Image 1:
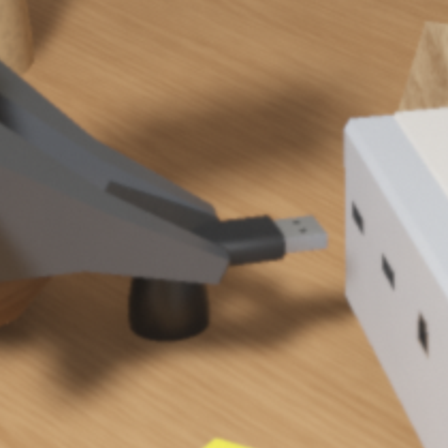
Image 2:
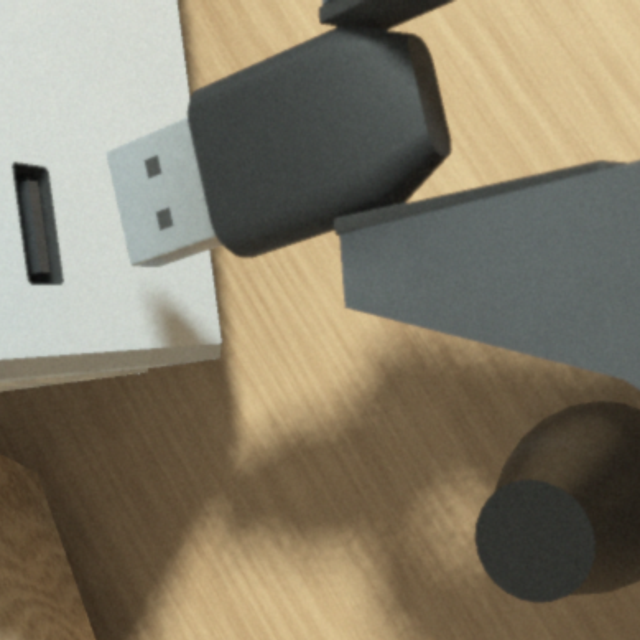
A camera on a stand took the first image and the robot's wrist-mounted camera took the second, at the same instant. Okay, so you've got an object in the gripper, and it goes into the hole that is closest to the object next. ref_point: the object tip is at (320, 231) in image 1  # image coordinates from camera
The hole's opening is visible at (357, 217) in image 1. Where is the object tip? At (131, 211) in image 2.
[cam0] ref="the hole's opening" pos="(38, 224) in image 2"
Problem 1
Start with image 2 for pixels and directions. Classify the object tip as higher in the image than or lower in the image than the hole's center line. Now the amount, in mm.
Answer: Lower, 0.7 mm

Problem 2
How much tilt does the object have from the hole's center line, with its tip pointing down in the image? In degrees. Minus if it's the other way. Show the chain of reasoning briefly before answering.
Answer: Tip at (131, 211)
30 mm back along its center line: (379, 115)
If it were straight, that would be at (391, 153)
The difference has a component of 39.8 px up in the image
At about 11.47 px/mm, that's 39.8 / 11.47 = 3.5 mm
Its rear end leans asin(3.5 / 30) = 7° that way, so its tip points down in the image
Answer: 7

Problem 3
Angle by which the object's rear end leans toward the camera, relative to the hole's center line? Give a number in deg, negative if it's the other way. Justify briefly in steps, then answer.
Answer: If it were straight, the object would be seen about 52° from end-on
It's seen about 51° from end-on
Its rear end leans 52 - 51 = 1° toward the camera, so its tip points away from the camera
Answer: 1

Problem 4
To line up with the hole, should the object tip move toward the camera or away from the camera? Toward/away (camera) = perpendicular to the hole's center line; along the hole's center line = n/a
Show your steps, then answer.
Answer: Image 2: tip at (131, 211), hole at (38, 224)
Image 1: tip at (320, 231), hole at (357, 217)
Let g be the gap along the axis, d the offset away from image 2's camera, and s the offset downward in image 2
s ≈ 0.7 mm
In image 2 it looks 9.3 mm out along the axis: 0.73 g + 0.68 d = 9.3
In image 1 it looks 2.6 mm across the axis (down is positive): 0.97 d - 0.24 s = 2.6
Solving: g = 10.1 mm, d = 2.9 mm
Answer: Toward
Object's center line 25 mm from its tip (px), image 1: (227, 243)
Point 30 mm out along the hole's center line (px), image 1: (244, 229)
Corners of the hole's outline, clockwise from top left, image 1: (351, 198), (363, 218), (363, 236), (351, 216)
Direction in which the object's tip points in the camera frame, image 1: [0.89, -0.12, 0.44]
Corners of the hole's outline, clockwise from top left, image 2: (10, 161), (48, 166), (64, 285), (27, 285)
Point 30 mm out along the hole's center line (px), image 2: (280, 170)
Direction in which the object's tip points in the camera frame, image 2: [-0.86, 0.20, 0.47]
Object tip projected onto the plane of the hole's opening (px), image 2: (59, 227)
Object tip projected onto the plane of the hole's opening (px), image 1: (357, 227)
